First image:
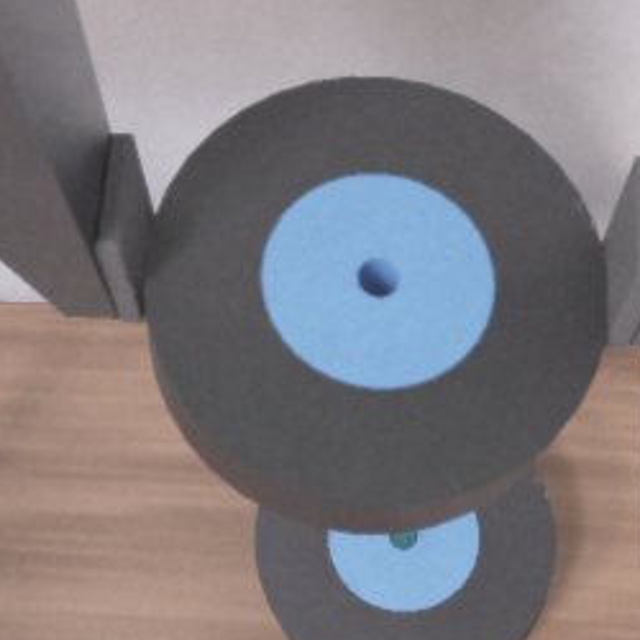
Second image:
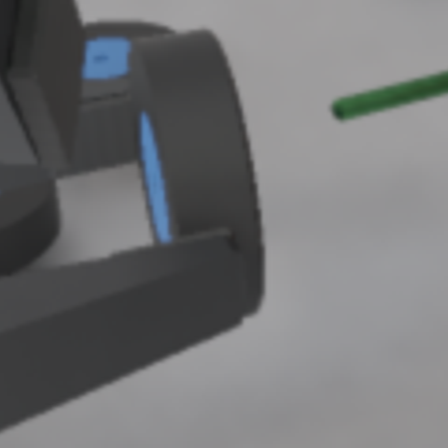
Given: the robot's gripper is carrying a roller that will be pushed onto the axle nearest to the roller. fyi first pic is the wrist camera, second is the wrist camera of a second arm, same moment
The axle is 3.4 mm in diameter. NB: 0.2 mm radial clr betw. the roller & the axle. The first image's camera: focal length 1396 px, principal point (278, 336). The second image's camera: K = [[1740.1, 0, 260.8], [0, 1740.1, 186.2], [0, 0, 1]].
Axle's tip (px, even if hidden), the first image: (392, 423)
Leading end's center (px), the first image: (364, 325)
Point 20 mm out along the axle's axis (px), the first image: (385, 352)
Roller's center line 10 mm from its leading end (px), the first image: (376, 283)
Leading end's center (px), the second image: (233, 171)
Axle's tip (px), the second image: (333, 111)
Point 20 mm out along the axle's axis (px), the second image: (202, 145)
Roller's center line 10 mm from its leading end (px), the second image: (162, 183)
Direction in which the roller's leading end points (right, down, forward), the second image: [0.97, -0.17, 0.15]
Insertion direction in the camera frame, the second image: [0.93, -0.25, 0.28]
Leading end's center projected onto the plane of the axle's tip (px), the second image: (341, 143)
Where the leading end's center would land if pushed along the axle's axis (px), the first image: (372, 386)
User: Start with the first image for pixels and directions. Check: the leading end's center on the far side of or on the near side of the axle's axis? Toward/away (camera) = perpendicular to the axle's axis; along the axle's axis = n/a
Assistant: Far side
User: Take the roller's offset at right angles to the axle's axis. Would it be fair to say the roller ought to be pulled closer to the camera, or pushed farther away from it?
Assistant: pulled
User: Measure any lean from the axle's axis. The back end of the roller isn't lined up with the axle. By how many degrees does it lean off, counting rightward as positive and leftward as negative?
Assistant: +9°
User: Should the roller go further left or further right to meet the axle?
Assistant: right
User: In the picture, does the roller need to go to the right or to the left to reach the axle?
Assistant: It needs to go to the right.
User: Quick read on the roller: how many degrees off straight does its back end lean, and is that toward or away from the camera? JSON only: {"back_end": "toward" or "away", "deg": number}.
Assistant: {"back_end": "toward", "deg": 2}
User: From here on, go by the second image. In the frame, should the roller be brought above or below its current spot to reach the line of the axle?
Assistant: Above
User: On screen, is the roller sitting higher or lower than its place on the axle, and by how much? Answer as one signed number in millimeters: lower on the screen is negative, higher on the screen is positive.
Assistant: -4.6 mm
